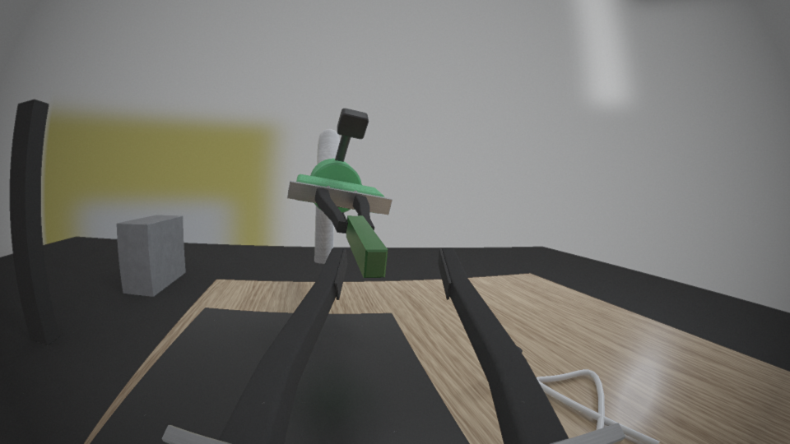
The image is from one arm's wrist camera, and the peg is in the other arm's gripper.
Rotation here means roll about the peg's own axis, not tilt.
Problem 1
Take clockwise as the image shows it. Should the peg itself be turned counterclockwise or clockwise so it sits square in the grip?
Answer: clockwise
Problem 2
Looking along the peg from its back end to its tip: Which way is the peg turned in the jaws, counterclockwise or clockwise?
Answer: clockwise
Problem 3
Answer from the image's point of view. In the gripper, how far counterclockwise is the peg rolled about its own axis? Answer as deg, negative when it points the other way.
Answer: 7
